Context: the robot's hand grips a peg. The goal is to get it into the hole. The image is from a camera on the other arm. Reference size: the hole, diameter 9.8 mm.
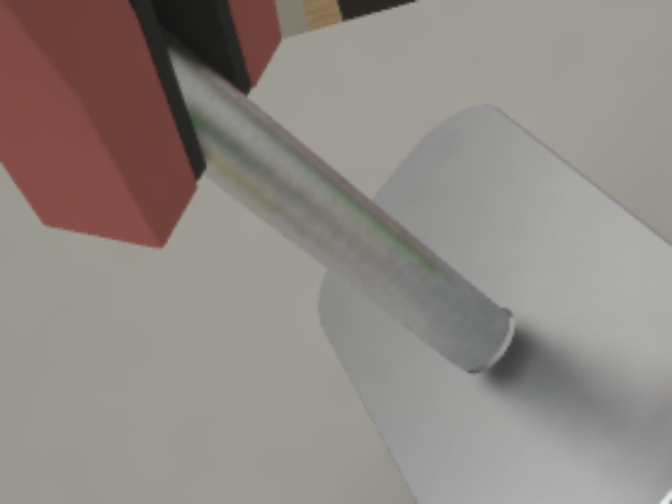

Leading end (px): (481, 339)
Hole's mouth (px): (487, 340)
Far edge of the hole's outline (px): (471, 330)
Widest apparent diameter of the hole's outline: 75 px
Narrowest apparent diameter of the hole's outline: 39 px
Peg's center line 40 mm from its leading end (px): (226, 137)
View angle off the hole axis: 59°
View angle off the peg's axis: 58°
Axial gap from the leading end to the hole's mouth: 2.3 mm
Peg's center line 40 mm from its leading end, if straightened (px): (205, 158)
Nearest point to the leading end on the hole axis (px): (475, 332)
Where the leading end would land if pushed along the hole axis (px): (494, 348)

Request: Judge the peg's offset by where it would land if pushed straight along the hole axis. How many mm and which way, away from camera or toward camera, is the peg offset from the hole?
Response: 2.4 mm toward the camera.

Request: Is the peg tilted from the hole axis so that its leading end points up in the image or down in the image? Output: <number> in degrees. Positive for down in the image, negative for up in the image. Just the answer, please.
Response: +4

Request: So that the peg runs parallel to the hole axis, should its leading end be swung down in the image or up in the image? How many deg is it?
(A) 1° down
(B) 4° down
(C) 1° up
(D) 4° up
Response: D

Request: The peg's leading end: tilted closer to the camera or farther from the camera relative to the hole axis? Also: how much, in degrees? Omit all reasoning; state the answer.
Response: Farther, 1°
